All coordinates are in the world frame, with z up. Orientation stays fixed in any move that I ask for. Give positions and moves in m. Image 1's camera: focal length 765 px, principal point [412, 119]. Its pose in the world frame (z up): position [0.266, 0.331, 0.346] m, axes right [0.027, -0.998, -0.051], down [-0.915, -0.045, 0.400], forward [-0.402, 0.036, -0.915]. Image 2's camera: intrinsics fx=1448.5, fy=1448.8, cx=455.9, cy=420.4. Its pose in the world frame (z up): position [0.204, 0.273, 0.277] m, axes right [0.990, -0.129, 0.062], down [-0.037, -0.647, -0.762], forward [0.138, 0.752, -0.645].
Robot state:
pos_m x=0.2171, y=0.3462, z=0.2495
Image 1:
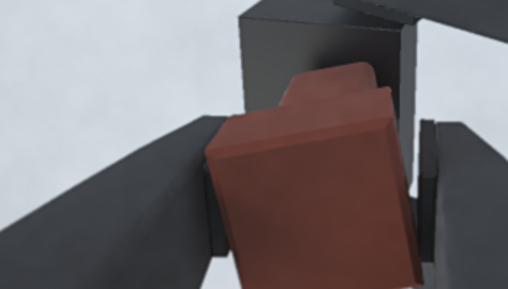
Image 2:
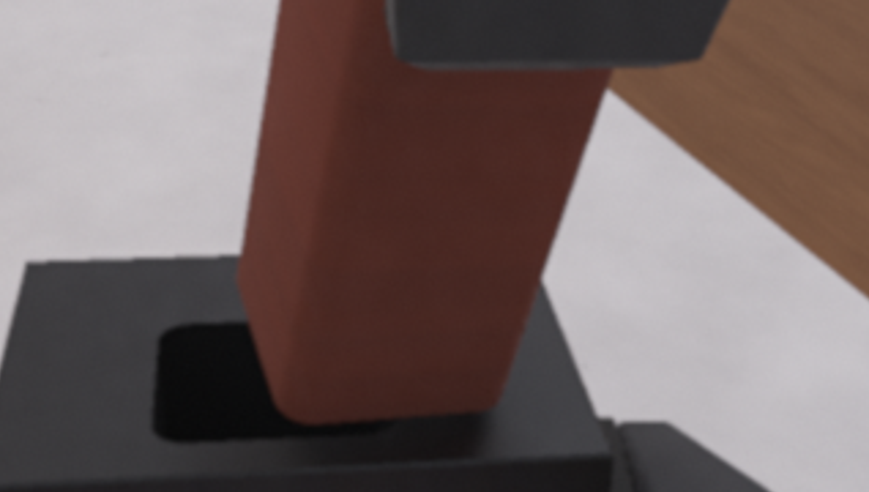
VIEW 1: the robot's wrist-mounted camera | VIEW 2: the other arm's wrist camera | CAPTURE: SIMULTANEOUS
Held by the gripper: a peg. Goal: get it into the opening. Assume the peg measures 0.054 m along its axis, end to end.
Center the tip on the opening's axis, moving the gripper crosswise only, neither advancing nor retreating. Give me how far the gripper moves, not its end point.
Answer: x=-0.0062, y=0.0006, z=-0.0002
